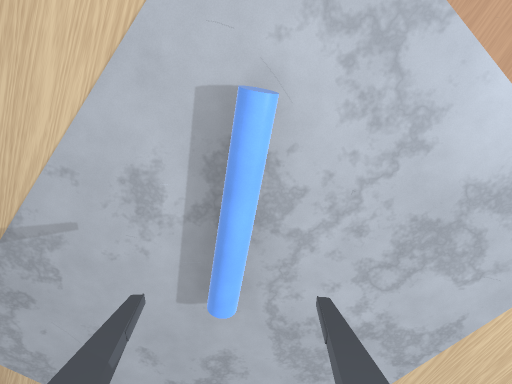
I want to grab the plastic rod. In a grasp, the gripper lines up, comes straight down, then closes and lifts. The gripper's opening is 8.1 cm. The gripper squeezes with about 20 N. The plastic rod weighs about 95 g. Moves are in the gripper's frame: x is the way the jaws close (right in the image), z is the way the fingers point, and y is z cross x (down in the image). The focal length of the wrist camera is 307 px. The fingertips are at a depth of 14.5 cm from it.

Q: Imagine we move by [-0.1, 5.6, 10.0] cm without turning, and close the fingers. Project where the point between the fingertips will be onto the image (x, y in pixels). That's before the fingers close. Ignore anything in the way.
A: [239, 264]

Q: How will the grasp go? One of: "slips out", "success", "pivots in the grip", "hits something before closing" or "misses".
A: success
